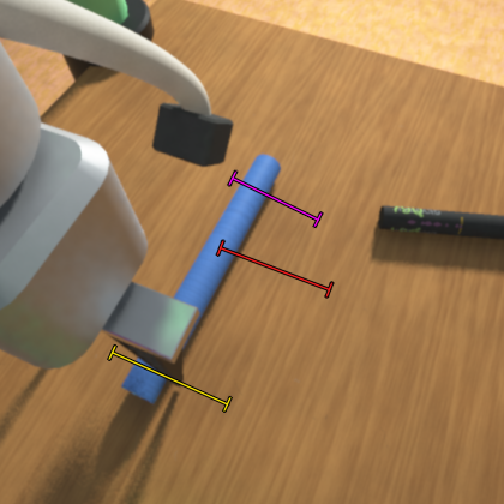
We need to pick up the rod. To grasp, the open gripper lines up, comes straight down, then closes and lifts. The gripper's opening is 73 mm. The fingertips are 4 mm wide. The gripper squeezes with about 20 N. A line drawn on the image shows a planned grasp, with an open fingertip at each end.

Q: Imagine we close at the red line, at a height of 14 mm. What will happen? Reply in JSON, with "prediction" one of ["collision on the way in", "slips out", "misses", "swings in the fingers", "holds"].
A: {"prediction": "collision on the way in"}
